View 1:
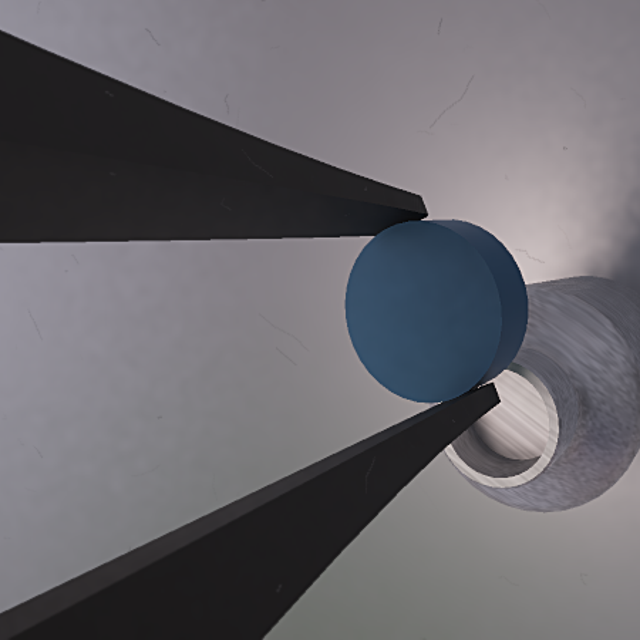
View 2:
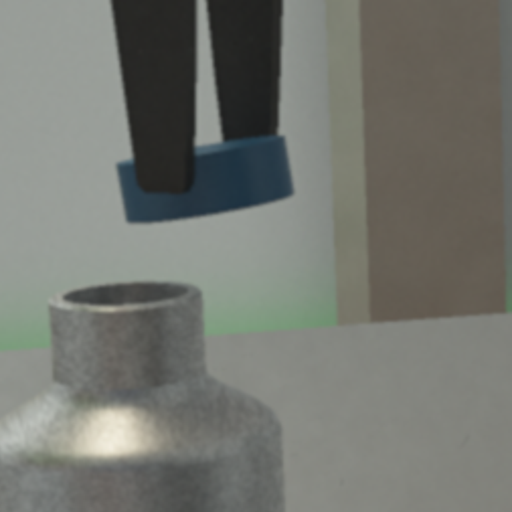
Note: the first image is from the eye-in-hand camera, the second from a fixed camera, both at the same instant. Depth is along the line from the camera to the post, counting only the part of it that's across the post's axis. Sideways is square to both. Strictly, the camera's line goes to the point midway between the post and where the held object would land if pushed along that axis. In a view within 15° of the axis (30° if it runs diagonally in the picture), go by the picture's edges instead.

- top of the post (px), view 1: (496, 423)
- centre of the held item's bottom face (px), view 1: (451, 304)
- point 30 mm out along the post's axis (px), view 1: (443, 458)
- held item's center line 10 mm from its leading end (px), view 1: (426, 310)
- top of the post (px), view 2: (125, 293)
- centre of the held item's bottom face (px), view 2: (211, 208)
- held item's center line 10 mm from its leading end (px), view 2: (202, 161)
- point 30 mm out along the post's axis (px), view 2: (117, 144)
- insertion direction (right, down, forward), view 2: [0.02, 0.99, 0.15]
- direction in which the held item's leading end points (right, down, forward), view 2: [0.15, 0.98, 0.12]
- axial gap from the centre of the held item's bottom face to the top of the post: 13.5 mm
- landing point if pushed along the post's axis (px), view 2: (214, 271)
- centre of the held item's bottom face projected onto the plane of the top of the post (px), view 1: (474, 300)

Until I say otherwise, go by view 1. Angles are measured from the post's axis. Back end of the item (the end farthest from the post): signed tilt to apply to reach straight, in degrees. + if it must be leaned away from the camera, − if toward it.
-8°

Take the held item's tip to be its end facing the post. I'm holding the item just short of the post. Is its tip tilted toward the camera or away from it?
Toward the camera.

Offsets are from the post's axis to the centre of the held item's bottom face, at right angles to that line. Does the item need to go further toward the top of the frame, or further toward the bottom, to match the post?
Further toward the bottom

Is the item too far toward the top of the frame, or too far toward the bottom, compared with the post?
Too far toward the top

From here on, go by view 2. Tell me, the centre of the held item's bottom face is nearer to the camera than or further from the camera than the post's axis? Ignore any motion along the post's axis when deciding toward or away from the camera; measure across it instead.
further

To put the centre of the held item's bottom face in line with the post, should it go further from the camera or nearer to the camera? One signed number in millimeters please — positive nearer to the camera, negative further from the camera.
21.5
